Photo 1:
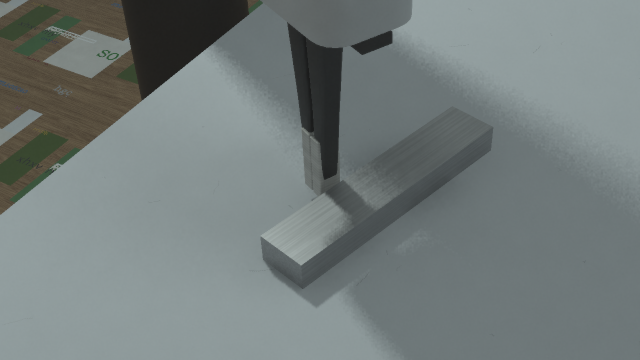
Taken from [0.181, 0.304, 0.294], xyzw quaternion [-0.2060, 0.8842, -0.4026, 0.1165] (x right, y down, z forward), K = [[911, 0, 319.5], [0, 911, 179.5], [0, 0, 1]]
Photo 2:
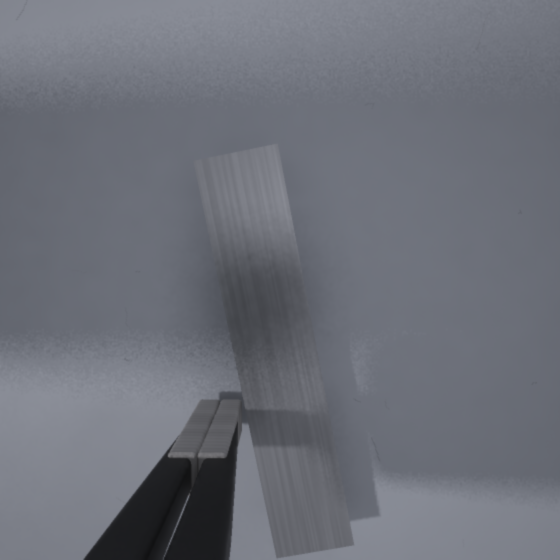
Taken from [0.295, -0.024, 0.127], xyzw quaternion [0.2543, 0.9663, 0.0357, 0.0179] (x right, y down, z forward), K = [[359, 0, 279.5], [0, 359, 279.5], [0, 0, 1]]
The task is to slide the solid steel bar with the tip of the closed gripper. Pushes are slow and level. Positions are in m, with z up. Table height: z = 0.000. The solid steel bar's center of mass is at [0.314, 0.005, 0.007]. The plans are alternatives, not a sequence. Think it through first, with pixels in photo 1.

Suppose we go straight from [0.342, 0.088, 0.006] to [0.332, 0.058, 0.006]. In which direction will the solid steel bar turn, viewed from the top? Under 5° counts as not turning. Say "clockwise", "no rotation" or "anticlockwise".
Center of mass: [383, 189]
Path: [245, 291] to [298, 253]
The line of the push goes through the center of mass.
That leaves almost no lever to turn it.
Answer: no rotation

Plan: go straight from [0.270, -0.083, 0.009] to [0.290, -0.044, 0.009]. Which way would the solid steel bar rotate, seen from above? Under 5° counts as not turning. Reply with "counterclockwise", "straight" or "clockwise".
Center of mass: [383, 189]
Path: [530, 109] to [467, 142]
Looking along the push, its line passes 0.001 m right of the center of mass.
That leaves almost no lever to turn it.
Answer: straight

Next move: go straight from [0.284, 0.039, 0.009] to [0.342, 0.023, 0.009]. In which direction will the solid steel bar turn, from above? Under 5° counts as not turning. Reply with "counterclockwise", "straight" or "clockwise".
Center of mass: [383, 189]
Path: [413, 253] to [313, 195]
Looking along the push, its line passes 0.025 m left of the center of mass.
Pushing on the left turns it clockwise.
Answer: clockwise

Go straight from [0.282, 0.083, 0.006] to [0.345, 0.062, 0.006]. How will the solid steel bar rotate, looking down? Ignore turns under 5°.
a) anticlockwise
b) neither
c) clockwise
Center of mass: [383, 189]
Path: [377, 330] to [268, 250]
Looking along the push, its line passes 0.064 m left of the center of mass.
Pushing on the left turns it clockwise.
Answer: c

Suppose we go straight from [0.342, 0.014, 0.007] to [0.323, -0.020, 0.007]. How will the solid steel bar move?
Center of mass: [383, 189]
Path: [322, 186] to [389, 156]
Looking along the push, its line passes 0.020 m left of the center of mass.
The fingertip meets that side 79° from head-on, so it slides along it, and the force ends up near the center of mass.
Answer: It slides along with almost no turn.
